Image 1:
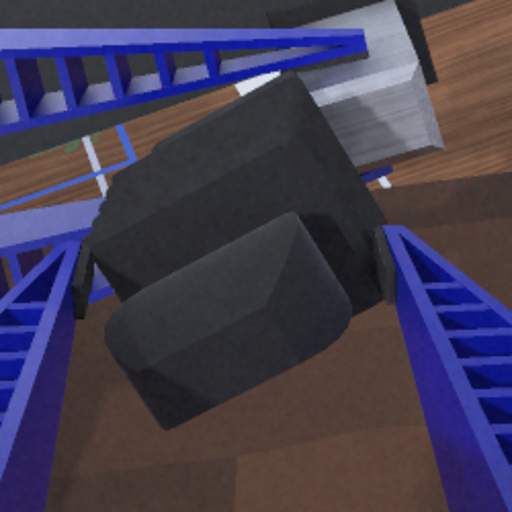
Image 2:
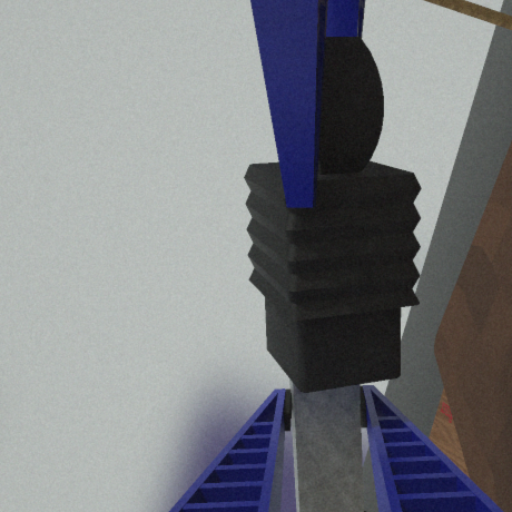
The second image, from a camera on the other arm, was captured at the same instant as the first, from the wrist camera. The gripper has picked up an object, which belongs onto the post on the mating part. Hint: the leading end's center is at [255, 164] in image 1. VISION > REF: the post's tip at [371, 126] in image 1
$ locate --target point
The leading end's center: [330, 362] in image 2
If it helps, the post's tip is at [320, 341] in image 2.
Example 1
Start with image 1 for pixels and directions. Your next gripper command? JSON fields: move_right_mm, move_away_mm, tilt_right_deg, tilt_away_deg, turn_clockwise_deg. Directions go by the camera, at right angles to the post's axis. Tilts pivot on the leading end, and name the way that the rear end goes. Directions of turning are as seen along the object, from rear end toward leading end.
{"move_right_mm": 18.2, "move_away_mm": -4.1, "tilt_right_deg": 3, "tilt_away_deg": -2, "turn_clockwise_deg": 14}

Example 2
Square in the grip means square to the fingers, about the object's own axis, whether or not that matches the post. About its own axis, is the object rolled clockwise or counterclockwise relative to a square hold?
counterclockwise

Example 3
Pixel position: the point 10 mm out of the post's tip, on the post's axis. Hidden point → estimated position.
[375, 146]

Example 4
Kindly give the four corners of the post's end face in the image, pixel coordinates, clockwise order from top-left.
[311, 108], [411, 79], [430, 144], [331, 173]

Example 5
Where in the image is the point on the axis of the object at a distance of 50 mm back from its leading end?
[229, 309]

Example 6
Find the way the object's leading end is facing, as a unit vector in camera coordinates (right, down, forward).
[0.07, -0.25, 0.97]

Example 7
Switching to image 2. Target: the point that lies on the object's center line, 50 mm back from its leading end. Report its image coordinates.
[325, 117]

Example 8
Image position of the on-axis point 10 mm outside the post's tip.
[319, 299]

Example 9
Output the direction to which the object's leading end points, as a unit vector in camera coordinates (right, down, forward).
[0.02, 0.96, 0.27]

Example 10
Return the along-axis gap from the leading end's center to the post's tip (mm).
1.0 mm

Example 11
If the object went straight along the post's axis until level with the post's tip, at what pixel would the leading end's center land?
[330, 367]

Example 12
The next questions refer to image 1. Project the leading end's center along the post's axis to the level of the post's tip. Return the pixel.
[255, 162]
